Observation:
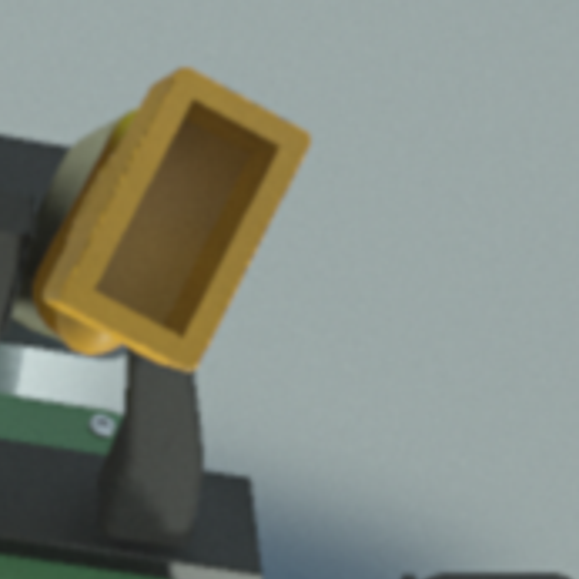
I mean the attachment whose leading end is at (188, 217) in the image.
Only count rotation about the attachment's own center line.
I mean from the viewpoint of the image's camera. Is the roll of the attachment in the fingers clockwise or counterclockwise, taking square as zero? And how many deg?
Clockwise, 19°
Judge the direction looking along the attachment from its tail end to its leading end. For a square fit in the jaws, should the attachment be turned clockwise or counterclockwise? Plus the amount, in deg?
Clockwise, 19°
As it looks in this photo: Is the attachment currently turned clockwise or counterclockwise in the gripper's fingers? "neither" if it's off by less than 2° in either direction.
Clockwise
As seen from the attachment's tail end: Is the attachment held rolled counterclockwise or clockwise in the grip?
Counterclockwise
